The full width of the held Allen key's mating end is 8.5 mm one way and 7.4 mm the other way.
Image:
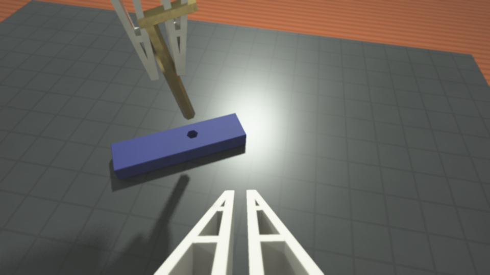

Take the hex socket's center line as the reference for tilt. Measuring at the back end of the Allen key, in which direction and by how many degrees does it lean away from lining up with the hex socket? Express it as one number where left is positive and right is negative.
+10°
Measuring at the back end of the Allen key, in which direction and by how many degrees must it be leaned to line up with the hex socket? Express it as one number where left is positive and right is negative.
-10°
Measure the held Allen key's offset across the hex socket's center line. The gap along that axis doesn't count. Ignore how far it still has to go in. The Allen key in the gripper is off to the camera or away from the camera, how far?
To the camera, 2 mm.
